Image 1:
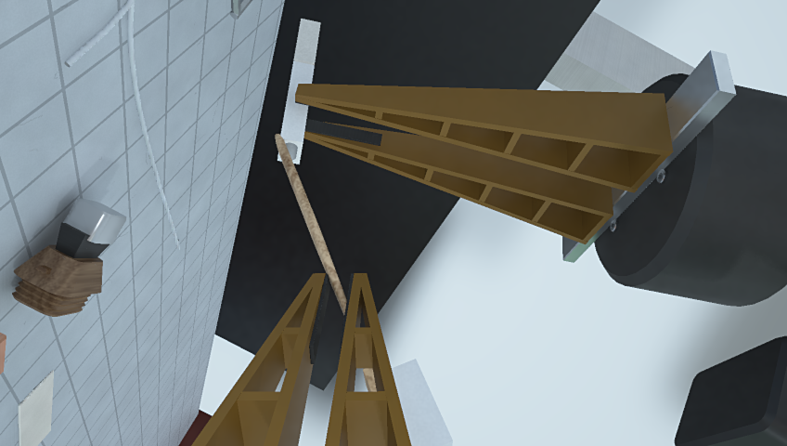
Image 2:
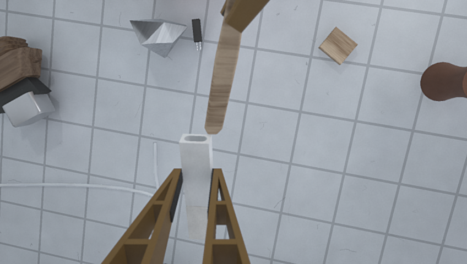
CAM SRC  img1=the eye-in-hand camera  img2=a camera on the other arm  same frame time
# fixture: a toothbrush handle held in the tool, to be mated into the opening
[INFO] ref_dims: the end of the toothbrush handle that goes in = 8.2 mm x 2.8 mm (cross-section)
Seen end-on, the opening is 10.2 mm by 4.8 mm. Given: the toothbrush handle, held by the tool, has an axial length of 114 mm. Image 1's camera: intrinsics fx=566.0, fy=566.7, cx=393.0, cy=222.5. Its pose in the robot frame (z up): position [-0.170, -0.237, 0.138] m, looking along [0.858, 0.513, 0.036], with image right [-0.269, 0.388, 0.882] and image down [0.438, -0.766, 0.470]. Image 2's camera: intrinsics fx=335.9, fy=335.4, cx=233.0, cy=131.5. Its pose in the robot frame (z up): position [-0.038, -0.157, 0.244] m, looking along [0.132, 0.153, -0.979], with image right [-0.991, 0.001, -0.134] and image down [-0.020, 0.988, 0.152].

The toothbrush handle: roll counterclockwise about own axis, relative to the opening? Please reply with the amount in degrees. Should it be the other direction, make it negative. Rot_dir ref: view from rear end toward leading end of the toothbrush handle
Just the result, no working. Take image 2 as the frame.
15
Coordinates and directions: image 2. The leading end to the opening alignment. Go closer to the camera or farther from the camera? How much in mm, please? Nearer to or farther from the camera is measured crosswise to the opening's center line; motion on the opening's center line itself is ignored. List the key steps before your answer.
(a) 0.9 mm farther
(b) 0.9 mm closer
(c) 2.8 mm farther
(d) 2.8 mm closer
Image 2: leading end at [212, 132], opening at [195, 138]
Image 1: leading end at [278, 138], opening at [289, 151]
Let g be the gap along the axis, d the offset away from image 2's camera, and s the offset to the right in image 2
s ≈ 7.7 mm
In image 2 it looks 1.9 mm out along the axis: 0.86 g + 0.51 d - 0.02 s = 1.9
In image 1 it looks -4.4 mm across the axis (right is positive): -0.98 d - 0.21 s = -4.4
Solving: g = 0.7 mm, d = 2.8 mm
Answer: d
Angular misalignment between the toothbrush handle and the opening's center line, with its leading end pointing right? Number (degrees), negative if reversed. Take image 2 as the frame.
-7
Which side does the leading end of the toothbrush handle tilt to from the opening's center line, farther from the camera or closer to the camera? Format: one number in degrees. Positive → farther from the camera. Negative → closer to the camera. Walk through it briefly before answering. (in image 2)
If it were straight, the toothbrush handle would be seen about 60° from end-on
It's seen about 37° from end-on
Its rear end leans 60 - 37 = 23° closer to the camera, so its leading end points farther from the camera
Answer: 23
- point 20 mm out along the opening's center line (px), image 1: [282, 200]
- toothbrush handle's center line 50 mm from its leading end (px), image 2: [229, 44]
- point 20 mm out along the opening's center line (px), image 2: [192, 96]
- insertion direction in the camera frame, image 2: [0.01, 0.87, 0.50]
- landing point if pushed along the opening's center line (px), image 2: [212, 134]
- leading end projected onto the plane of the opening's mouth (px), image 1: [278, 137]
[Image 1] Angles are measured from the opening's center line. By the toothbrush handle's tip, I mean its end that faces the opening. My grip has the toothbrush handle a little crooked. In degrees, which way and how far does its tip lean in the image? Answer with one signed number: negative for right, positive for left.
22°
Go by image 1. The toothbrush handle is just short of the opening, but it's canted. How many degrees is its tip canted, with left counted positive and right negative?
+22°
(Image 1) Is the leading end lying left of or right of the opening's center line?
left
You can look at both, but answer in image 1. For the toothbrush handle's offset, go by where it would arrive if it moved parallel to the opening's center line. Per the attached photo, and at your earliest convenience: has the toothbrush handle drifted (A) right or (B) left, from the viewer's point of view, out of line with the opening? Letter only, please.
B
